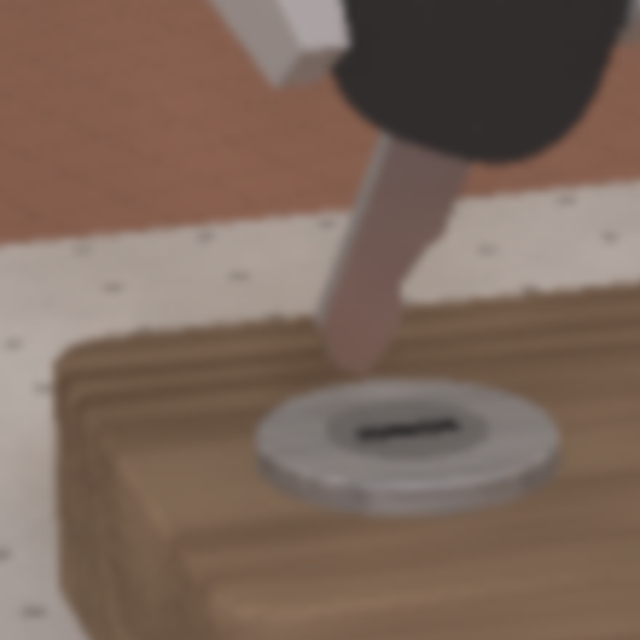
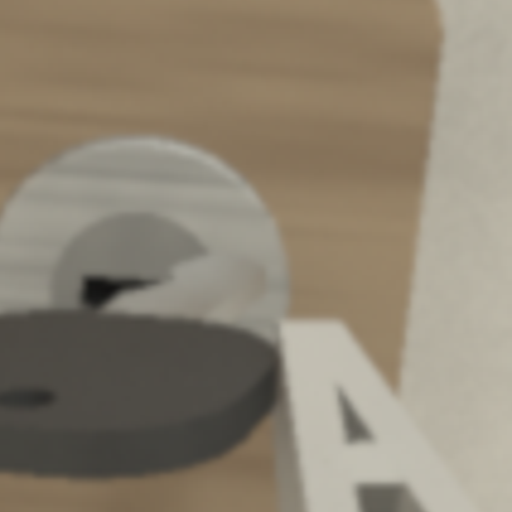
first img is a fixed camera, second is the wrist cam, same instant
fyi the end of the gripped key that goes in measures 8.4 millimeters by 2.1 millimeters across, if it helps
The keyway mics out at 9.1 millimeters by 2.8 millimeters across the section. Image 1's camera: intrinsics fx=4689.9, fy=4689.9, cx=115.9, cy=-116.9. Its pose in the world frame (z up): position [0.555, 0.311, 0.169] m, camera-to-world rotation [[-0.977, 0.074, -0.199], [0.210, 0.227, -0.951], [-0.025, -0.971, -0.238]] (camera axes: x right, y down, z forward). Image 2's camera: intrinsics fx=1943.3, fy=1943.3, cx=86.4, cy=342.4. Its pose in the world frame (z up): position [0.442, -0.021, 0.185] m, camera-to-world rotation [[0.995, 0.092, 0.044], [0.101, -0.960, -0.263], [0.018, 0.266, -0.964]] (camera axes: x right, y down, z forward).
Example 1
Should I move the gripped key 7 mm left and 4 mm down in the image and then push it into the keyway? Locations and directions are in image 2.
Not yet. Tilt the gripped key's tail end 22.9° right, pivoting on its tip. Roll it 5.9° clockwise, as seen from its tail end. Then make that move, and slide it straight in.
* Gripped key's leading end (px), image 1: (346, 368)
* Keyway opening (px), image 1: (407, 430)
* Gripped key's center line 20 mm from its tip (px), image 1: (428, 149)
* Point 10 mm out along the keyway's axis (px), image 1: (406, 321)
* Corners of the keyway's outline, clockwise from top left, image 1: (352, 430), (452, 419), (462, 430), (361, 441)
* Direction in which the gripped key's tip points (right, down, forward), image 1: [-0.34, 0.94, 0.08]
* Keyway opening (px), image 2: (134, 294)
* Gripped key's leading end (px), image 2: (227, 267)
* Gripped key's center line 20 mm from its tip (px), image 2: (140, 333)
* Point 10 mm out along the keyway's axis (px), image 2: (139, 325)
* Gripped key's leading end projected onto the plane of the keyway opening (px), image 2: (219, 245)
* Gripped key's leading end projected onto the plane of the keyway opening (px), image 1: (348, 457)
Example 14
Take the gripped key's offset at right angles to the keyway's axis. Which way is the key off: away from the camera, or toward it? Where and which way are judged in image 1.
toward
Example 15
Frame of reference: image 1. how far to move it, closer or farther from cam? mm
farther, 6 mm
